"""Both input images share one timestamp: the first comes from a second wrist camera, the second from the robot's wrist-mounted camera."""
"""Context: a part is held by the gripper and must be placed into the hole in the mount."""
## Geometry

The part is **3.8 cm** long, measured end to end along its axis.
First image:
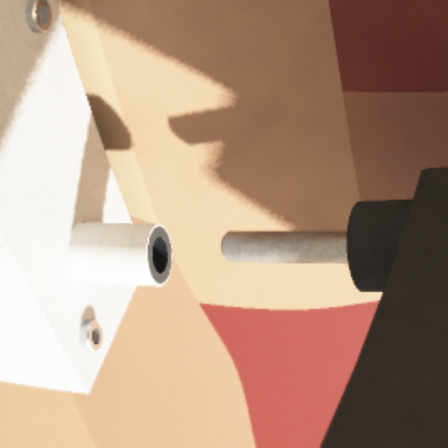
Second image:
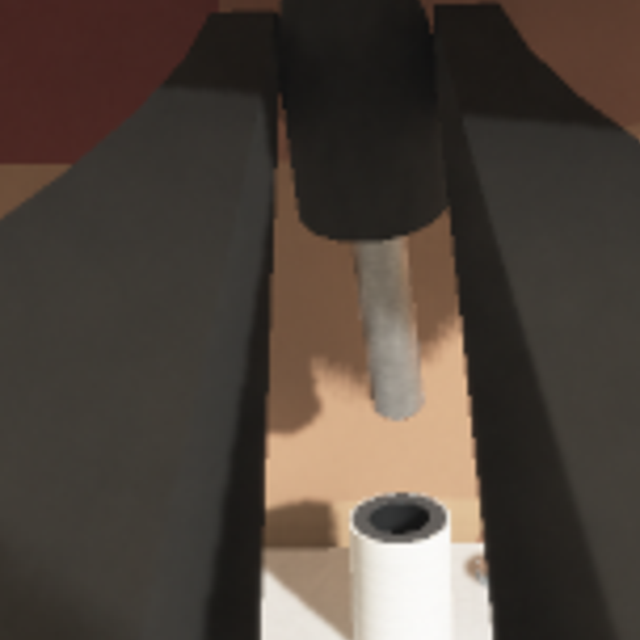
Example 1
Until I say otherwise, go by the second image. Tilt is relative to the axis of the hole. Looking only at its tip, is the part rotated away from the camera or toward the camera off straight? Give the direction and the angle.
Away from the camera, 6°

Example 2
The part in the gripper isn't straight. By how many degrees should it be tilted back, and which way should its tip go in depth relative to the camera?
6°, tip toward the camera

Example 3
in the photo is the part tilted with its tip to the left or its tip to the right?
right

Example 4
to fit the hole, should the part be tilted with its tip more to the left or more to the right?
left

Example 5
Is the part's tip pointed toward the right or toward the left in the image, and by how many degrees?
Toward the right, 5°

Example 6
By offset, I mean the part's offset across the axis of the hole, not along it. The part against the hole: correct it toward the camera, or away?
toward the camera

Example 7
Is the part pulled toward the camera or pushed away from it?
pushed

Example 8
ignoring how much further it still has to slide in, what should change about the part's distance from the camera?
make it closer
